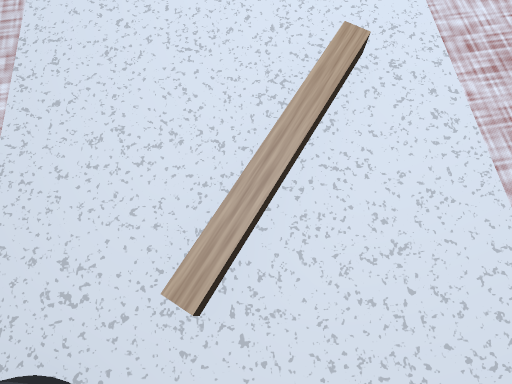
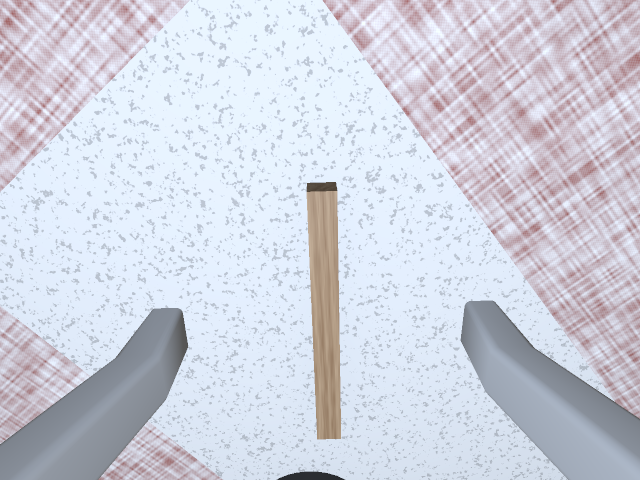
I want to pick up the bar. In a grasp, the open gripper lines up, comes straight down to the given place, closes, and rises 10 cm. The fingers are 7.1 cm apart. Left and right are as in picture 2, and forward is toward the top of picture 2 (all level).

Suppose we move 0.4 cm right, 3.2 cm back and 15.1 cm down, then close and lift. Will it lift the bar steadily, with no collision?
Yes

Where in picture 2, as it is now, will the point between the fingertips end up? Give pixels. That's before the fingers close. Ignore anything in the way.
(327, 225)

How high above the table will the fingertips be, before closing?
1.0 cm
